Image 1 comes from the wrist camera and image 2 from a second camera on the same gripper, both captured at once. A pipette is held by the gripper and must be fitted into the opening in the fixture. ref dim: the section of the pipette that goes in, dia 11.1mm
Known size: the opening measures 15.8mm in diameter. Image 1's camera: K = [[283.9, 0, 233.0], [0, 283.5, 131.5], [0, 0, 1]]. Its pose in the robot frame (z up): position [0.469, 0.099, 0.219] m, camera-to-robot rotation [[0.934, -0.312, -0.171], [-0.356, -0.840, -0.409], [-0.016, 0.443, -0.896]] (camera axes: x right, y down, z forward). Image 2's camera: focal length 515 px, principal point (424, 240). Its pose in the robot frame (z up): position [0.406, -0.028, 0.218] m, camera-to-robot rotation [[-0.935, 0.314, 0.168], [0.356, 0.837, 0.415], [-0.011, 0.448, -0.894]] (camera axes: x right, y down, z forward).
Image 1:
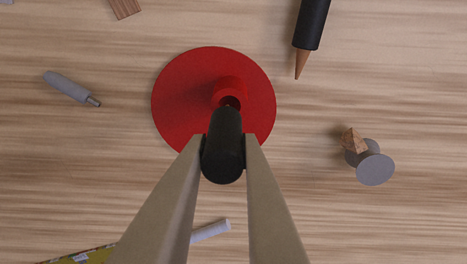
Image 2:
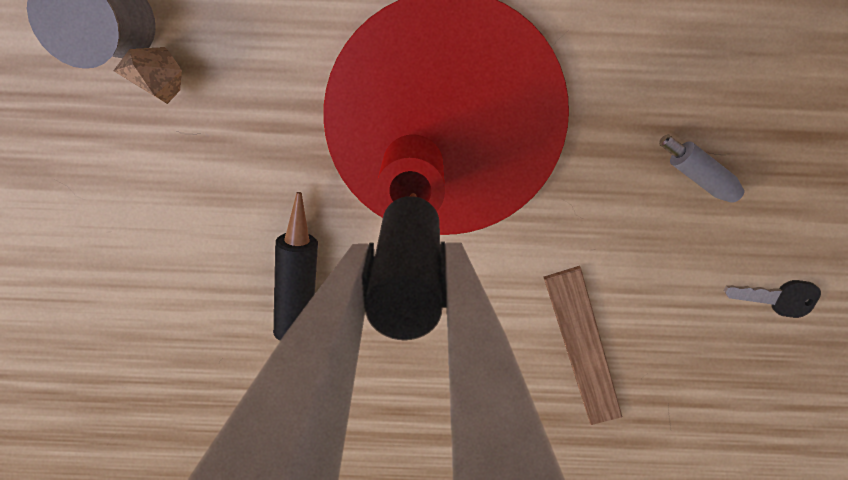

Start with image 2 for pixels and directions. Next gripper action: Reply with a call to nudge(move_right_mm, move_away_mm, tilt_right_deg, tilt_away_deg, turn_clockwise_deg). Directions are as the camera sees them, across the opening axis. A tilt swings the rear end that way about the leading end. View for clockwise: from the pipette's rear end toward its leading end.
nudge(-1.2, -1.0, 0, 0, 0)

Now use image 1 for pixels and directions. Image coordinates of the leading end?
(227, 105)

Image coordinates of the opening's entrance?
(229, 106)

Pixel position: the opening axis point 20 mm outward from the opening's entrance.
(228, 118)

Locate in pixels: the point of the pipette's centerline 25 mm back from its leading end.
(226, 121)

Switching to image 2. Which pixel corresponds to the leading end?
(413, 195)

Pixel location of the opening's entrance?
(410, 191)

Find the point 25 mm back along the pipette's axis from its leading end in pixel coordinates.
(410, 223)

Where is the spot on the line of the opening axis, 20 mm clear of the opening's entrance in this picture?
(408, 212)

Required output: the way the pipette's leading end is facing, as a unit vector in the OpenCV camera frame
[0.01, -0.45, 0.90]

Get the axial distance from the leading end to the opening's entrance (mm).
2.0

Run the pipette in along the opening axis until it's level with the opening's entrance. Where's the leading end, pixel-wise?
(413, 193)

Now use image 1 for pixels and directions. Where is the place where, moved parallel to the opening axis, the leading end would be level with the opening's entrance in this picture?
(227, 104)

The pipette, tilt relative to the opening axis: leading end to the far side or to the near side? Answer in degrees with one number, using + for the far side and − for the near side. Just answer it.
0

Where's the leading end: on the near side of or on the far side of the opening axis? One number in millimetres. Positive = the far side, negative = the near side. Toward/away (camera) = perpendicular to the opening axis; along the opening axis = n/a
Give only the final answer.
-1.0

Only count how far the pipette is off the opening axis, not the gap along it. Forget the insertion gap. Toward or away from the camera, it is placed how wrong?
Too much toward the camera
